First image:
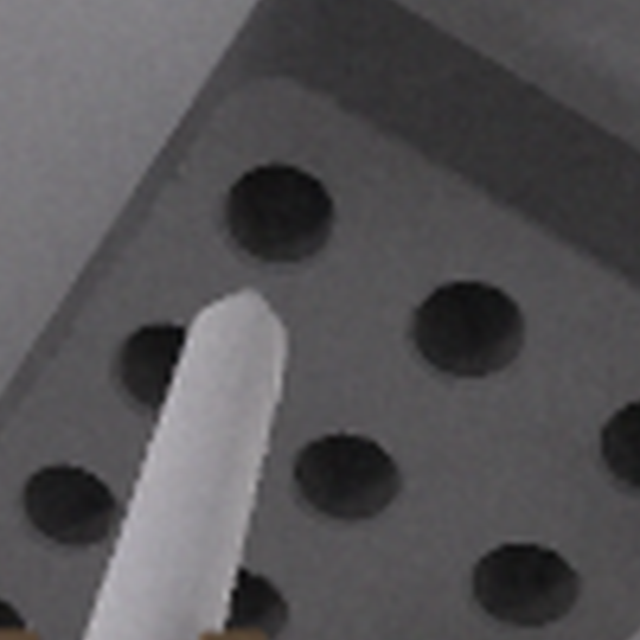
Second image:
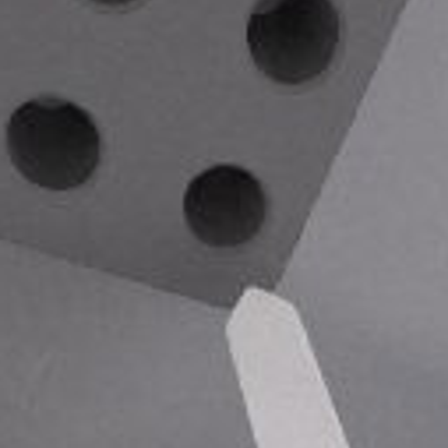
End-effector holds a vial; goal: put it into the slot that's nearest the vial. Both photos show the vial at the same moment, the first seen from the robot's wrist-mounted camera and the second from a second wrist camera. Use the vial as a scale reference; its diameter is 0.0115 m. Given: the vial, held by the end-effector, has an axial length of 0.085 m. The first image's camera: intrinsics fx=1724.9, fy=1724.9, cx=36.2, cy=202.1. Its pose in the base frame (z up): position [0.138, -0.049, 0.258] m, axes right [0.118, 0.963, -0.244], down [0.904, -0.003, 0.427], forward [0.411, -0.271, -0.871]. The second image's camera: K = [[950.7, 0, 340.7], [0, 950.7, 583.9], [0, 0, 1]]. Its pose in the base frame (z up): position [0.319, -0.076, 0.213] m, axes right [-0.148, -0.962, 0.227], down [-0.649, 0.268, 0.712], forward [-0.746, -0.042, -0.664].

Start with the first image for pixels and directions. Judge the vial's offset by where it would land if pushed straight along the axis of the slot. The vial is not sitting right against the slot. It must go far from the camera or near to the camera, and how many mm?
Far from the camera, by 1.7 mm.
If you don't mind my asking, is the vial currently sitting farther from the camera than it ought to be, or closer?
closer
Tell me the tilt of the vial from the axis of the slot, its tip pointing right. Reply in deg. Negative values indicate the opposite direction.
0
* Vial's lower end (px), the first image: x=250, y=300
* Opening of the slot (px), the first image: x=278, y=218
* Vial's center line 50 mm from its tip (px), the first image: x=179, y=549
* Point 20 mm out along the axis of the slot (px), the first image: x=258, y=288
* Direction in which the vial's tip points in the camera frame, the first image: [0.25, -0.43, 0.87]
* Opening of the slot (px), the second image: x=225, y=210
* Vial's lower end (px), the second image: x=252, y=295
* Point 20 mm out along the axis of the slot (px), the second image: x=243, y=265
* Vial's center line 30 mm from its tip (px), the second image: x=288, y=404
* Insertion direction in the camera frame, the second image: [-0.23, -0.71, 0.66]
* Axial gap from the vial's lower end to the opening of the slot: 26.5 mm
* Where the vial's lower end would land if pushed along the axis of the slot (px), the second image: x=228, y=219
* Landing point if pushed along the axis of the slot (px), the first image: x=277, y=206
